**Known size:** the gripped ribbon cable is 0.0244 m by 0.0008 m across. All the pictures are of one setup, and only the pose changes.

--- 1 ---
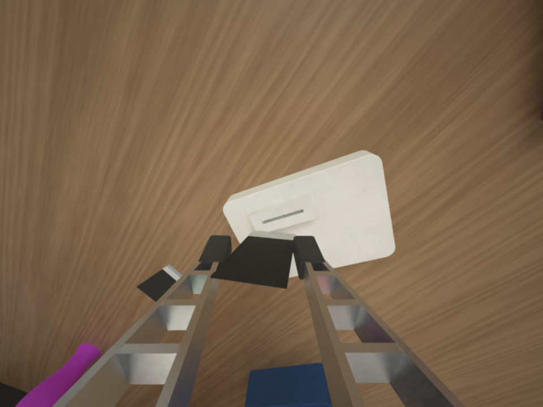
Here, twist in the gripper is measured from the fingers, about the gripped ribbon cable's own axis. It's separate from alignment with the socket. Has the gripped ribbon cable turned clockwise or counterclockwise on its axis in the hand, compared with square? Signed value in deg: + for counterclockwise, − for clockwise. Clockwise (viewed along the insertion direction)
-1
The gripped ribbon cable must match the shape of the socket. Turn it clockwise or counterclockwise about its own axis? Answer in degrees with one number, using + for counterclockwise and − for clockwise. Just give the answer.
21
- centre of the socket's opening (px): [282, 217]
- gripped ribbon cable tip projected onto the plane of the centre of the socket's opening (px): [274, 224]

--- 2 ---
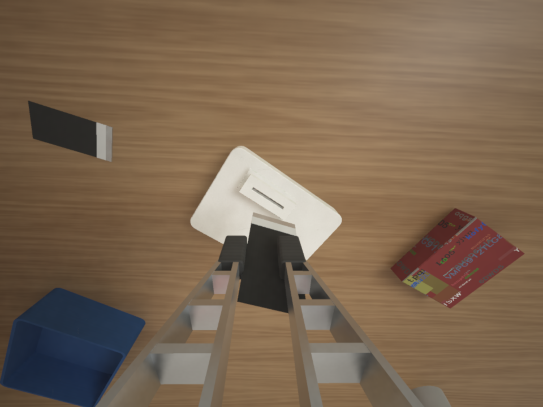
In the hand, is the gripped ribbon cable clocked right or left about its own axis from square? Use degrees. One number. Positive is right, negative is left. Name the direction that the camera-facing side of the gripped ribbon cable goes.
17
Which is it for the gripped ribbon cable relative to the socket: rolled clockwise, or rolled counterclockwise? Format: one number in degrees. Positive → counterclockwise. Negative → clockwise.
16
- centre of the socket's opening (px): [268, 198]
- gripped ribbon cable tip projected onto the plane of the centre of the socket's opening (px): [272, 201]

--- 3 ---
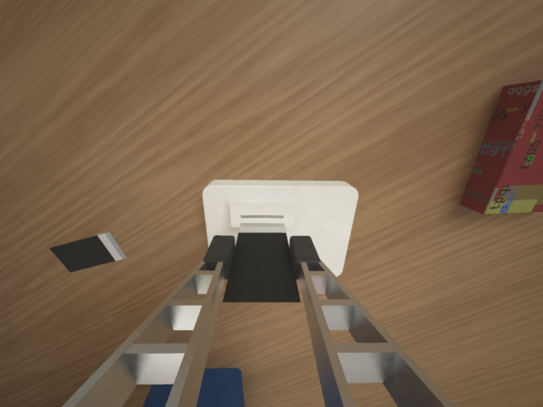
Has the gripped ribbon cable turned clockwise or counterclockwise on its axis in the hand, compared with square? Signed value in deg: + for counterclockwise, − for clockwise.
0
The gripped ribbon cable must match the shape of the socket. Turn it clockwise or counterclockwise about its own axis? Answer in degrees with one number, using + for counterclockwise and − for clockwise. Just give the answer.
0
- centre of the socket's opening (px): [262, 217]
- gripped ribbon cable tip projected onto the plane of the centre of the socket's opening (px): [262, 217]

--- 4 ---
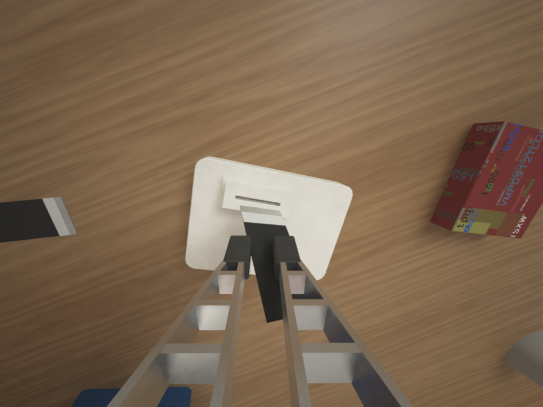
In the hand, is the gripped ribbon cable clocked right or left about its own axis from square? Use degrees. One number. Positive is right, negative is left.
28
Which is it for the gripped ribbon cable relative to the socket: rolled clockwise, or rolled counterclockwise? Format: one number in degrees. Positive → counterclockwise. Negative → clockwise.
-11
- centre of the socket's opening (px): [258, 201]
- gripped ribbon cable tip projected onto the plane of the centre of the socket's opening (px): [259, 204]

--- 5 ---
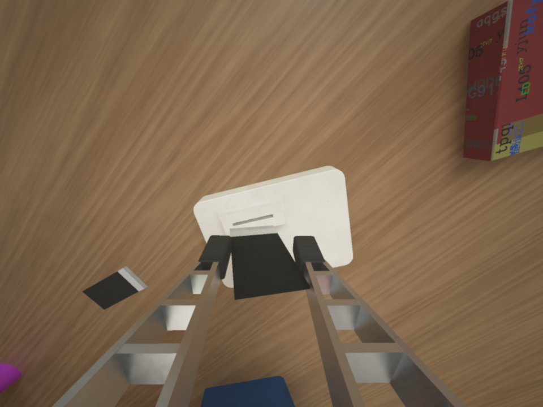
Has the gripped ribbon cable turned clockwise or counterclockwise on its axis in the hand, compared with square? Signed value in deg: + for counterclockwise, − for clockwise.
0
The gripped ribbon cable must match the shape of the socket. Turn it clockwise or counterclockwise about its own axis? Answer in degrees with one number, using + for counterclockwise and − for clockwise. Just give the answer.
15
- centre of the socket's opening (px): [252, 220]
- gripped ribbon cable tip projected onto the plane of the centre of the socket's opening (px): [252, 220]

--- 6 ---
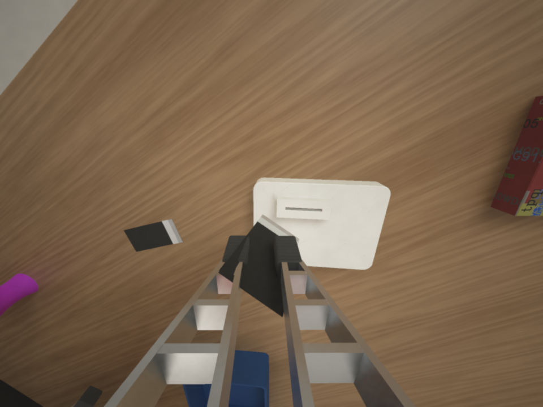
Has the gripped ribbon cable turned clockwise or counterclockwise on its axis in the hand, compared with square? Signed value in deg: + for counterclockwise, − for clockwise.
-30
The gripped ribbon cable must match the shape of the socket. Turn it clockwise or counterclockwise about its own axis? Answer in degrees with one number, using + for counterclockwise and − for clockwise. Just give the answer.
30
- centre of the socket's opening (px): [303, 209]
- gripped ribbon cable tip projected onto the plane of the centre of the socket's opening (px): [281, 206]

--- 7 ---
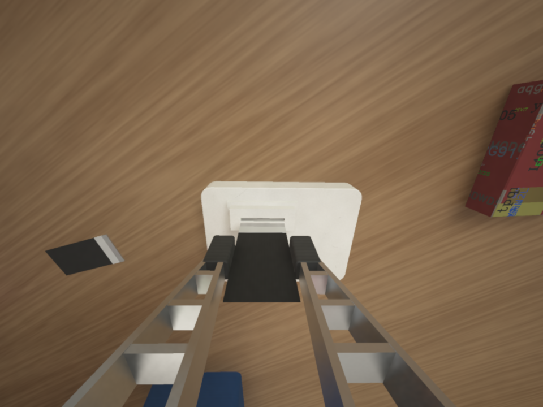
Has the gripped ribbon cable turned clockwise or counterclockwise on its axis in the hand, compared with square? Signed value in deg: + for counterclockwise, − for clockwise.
0
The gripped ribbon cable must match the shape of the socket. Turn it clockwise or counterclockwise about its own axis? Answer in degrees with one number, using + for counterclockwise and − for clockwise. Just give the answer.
0
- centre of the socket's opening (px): [262, 219]
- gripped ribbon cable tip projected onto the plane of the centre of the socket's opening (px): [262, 219]

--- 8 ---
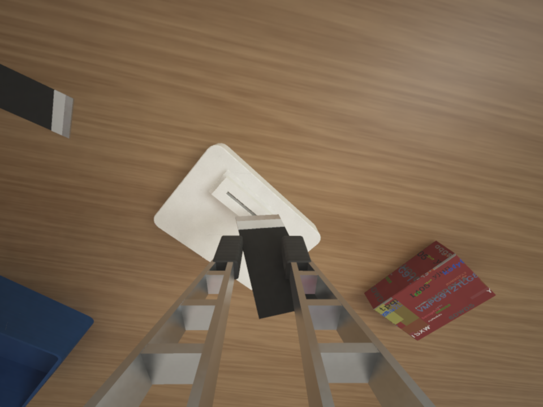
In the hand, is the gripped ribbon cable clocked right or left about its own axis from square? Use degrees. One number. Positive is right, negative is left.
9
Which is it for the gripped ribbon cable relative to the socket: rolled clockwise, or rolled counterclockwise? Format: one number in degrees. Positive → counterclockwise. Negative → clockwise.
36
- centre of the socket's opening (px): [243, 206]
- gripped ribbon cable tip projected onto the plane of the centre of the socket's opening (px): [258, 206]
